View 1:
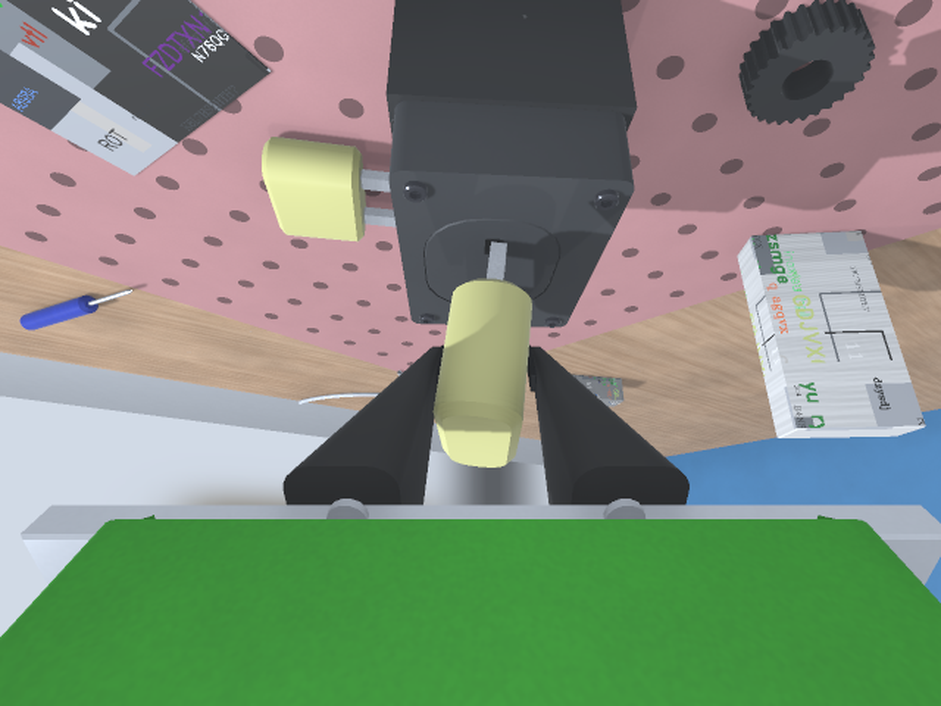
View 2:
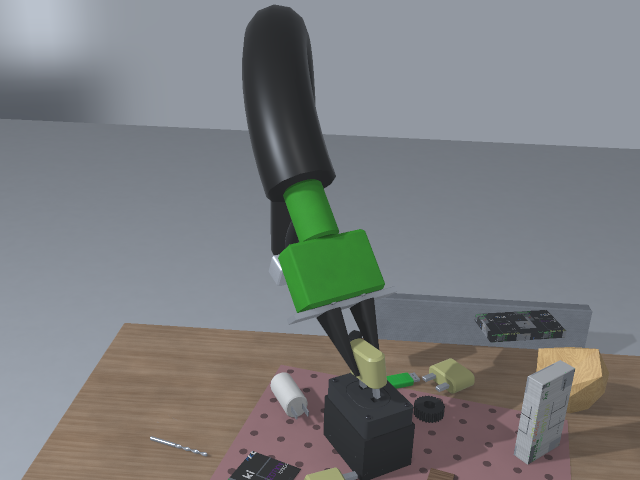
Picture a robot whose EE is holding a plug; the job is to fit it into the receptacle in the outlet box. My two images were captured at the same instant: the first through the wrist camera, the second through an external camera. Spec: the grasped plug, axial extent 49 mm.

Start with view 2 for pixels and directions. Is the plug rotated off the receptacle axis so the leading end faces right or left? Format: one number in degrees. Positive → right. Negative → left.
8
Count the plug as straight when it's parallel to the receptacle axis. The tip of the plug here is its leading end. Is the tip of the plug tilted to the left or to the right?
The tip is tilted to the right.
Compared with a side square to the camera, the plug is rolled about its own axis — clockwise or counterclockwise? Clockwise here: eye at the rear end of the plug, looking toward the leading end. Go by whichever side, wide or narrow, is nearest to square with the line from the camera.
Counterclockwise
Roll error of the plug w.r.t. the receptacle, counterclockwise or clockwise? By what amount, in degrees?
Counterclockwise, 4°
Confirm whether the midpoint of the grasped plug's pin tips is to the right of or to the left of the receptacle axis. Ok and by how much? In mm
Right, 1.8 mm
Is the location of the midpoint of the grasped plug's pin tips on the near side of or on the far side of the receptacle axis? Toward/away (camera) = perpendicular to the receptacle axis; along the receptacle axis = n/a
Far side
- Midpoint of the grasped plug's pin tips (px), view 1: (497, 274)
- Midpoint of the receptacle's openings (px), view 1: (490, 269)
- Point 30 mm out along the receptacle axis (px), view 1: (491, 371)
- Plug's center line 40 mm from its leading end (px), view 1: (481, 410)
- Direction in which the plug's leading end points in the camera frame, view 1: [0.11, -0.89, 0.44]
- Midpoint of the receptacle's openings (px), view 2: (368, 393)
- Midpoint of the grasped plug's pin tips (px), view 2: (369, 391)
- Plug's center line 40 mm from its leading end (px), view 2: (366, 356)
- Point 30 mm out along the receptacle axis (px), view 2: (369, 367)
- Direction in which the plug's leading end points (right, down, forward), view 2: [0.11, 0.92, 0.39]
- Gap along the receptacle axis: 1.4 mm
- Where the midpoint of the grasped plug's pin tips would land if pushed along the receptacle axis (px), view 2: (369, 393)
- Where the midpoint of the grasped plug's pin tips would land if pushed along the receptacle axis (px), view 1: (497, 269)
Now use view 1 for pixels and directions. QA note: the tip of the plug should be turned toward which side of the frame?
Left
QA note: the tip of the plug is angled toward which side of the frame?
Right
